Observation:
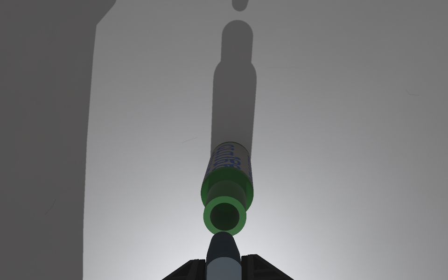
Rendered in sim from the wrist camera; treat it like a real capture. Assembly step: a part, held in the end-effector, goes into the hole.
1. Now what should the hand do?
Swing the part's tail end 4° to the left, pivoting on its leading end. Move the part 1 mm nearer to the camera. Then push it straight in.
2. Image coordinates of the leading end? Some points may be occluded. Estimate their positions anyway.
(222, 242)
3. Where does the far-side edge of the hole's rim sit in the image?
(223, 230)
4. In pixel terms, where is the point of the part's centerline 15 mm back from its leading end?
(223, 262)
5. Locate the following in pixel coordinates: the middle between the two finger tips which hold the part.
(224, 267)
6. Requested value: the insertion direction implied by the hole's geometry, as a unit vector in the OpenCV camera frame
[0.04, -0.18, 0.98]
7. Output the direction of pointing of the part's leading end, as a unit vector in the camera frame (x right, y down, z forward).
[-0.02, -0.21, 0.98]
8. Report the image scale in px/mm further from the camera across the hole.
2.3
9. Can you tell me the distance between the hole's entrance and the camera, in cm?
18.2 cm
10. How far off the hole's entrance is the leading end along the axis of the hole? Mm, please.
24 mm
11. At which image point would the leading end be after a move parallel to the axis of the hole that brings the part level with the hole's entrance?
(225, 218)
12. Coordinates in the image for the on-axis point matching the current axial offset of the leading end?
(222, 240)
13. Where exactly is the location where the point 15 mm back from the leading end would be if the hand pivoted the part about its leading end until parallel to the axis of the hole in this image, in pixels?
(220, 261)
